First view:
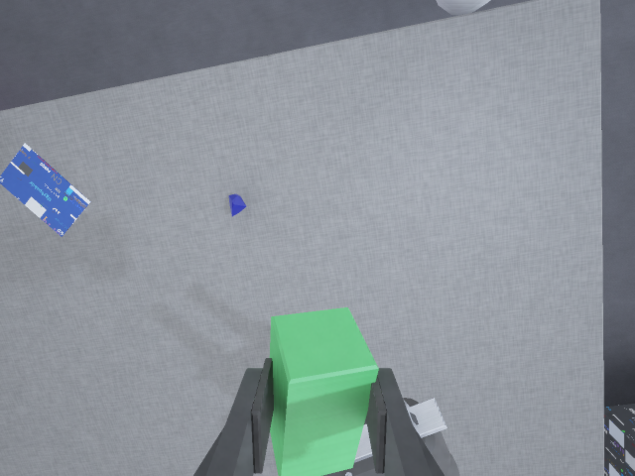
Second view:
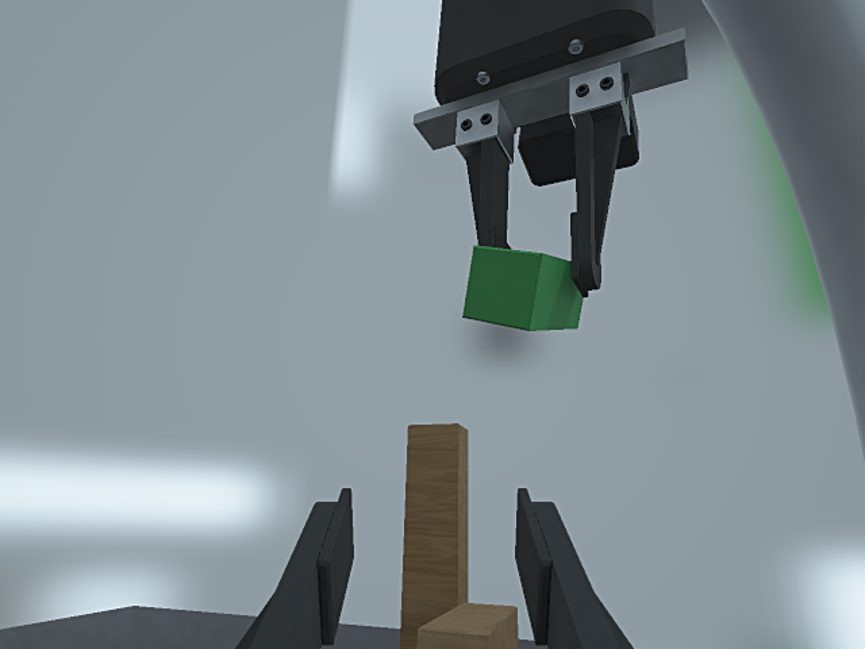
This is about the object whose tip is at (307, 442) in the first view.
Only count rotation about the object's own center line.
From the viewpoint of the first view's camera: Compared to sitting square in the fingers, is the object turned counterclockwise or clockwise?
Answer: Counterclockwise
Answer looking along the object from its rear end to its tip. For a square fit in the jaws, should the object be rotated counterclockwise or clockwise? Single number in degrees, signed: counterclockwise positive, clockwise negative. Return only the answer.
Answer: -16.0
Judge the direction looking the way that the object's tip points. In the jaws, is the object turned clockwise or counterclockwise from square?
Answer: Counterclockwise
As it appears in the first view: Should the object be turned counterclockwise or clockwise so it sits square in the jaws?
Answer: Clockwise
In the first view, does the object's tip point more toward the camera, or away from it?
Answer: Away
